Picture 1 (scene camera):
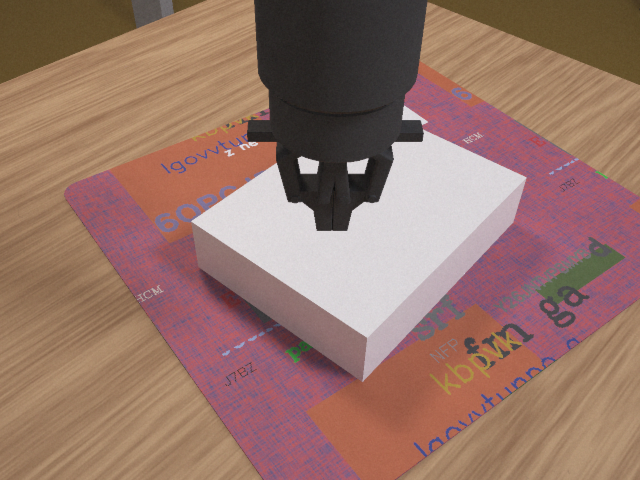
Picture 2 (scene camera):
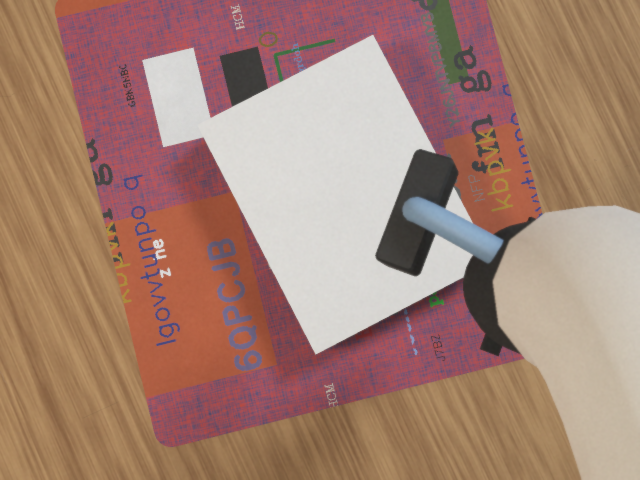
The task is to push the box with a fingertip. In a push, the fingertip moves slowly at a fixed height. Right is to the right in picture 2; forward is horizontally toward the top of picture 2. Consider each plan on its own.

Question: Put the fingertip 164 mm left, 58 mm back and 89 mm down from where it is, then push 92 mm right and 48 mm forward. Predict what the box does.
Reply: It slides, and turns counterclockwise by about 25° (seen from above).

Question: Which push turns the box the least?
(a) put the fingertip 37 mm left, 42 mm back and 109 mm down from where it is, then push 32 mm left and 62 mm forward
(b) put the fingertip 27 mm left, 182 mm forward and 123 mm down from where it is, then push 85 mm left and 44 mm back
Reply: (a)

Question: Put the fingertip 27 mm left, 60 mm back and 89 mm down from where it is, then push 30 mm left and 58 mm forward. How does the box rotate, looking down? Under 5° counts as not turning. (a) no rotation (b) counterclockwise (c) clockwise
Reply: a

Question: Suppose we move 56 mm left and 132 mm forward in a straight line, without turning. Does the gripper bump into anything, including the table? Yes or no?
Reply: No

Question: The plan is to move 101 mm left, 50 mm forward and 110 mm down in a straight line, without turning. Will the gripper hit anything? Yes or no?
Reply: Yes

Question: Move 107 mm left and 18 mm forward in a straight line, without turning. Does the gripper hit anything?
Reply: No

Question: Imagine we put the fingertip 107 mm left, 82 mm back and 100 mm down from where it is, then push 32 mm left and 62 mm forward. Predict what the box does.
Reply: It slides, and turns clockwise by about 15° (seen from above).

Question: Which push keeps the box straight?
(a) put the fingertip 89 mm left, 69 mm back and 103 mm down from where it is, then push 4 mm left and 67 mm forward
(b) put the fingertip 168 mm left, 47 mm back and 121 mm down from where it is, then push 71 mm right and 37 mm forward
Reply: (a)

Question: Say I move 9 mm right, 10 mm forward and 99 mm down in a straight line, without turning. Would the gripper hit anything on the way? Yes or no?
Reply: Yes
